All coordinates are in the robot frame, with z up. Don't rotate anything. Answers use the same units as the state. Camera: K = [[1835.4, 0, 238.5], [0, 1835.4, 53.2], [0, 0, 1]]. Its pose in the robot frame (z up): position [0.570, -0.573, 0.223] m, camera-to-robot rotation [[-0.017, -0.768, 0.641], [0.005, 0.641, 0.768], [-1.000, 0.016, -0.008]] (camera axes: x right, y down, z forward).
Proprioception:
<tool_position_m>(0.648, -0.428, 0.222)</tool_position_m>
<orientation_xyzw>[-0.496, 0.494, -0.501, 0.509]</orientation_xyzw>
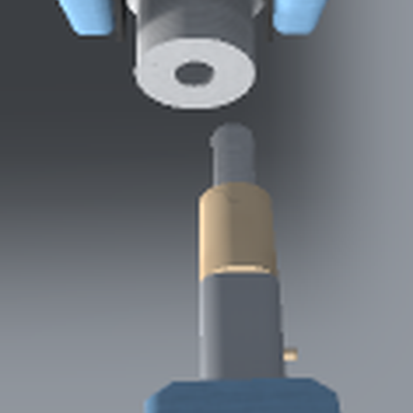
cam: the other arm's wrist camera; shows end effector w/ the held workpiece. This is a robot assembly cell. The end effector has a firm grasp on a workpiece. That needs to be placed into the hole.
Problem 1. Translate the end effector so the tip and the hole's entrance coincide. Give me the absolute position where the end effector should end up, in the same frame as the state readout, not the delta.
(0.655, -0.429, 0.226)

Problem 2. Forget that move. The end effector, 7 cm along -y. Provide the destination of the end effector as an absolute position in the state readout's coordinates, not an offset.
(0.648, -0.498, 0.222)
